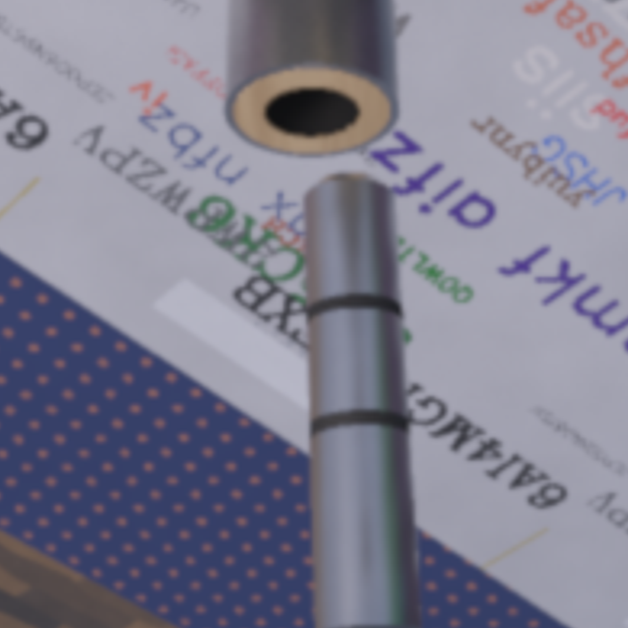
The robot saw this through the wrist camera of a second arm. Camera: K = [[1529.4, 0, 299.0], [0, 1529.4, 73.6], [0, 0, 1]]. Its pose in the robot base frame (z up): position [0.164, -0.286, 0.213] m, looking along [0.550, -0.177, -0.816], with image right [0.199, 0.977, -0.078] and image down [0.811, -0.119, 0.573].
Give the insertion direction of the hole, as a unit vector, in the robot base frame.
[-0.37, 0.00, -0.93]
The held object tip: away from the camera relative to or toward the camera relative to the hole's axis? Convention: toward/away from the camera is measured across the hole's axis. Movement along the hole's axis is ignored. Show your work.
Tip at x=348, y=185, hole at x=311, y=112
Gap along the axis ≈ 4.0 mm
Pushed straight in, it lands at x=347, y=135
Its miss has a component of 23.6 px away from the camera
Scale that way ≈ 7.67 px/mm
Offset = 23.6 / 7.67 = 3.1 mm
=> away
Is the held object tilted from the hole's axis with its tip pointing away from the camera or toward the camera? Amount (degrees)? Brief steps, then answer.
If it were straight, the held object would be seen about 60° from end-on
It's seen about 65° from end-on
Its tail end leans 65 - 60 = 5° away from the camera, so its tip points toward the camera
=> toward, 5 degrees
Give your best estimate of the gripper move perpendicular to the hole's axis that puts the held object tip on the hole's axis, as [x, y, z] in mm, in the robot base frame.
[-3.2, -1.8, 1.3]
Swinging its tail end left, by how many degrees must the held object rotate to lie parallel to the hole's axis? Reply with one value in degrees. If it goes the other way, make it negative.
1
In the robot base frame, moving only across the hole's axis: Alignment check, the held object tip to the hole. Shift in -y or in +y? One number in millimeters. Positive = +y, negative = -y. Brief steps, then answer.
Move right ≈ -2.4 mm, along [0.18, 0.98, -0.07]
Move away from the camera ≈ -3.1 mm, along [0.91, -0.19, -0.36]
y: -2.4 × 0.98 + -3.1 × -0.19 = -1.8 mm
=> -1.8
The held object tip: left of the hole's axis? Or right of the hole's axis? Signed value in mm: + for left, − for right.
-2.4
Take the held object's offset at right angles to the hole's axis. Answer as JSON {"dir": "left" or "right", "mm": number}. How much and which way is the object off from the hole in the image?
{"dir": "right", "mm": 2.4}
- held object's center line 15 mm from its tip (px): x=358, y=400
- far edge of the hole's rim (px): x=312, y=137
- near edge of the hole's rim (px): x=311, y=85
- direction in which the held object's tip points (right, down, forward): [-0.03, -0.88, 0.48]
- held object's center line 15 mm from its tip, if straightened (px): x=353, y=393
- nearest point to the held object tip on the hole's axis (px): x=312, y=163
